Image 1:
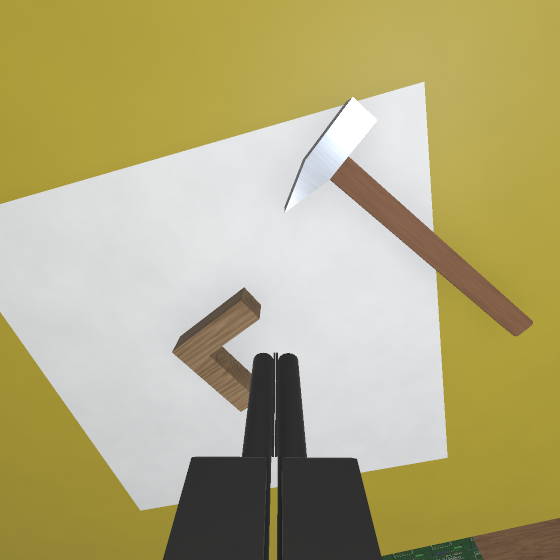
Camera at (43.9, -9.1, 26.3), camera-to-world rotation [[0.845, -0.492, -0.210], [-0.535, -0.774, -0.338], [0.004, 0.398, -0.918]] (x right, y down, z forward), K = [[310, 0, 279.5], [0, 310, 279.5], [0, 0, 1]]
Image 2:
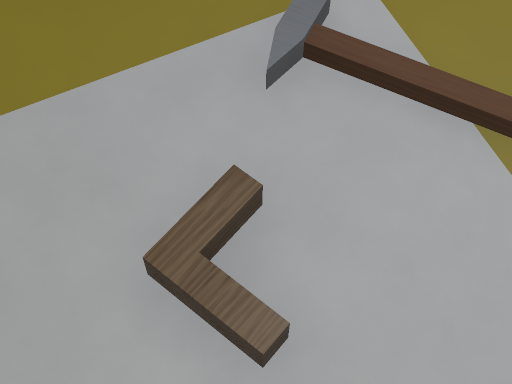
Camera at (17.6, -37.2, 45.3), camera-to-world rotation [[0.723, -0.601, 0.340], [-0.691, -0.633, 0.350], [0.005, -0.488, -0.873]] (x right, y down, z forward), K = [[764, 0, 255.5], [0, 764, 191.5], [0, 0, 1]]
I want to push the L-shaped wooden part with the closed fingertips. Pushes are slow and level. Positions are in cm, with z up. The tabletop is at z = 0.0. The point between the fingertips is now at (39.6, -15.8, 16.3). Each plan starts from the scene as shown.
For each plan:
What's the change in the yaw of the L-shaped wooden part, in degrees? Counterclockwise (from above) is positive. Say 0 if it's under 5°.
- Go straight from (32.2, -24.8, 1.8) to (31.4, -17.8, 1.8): 24
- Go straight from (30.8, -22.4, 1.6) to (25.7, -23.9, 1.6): -15
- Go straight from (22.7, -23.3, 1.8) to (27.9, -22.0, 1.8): 0
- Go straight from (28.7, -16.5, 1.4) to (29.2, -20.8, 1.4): 0
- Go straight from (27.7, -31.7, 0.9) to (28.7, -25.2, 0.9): 0
